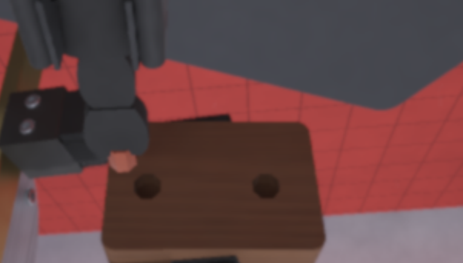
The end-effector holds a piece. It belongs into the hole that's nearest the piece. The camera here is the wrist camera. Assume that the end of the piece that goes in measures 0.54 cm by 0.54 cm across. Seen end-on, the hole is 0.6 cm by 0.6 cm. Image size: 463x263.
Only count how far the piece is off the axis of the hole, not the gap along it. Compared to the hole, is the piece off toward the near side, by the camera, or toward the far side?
Toward the far side, 1.7 mm.
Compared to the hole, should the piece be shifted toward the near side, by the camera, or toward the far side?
Toward the near side, 1.7 mm.
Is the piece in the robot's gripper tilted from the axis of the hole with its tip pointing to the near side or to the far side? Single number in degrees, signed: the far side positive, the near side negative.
0
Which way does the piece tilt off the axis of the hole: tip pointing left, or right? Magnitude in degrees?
0°
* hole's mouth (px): (147, 186)
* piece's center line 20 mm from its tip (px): (113, 106)
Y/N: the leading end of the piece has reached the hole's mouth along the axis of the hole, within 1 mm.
no
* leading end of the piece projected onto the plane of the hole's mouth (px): (128, 182)
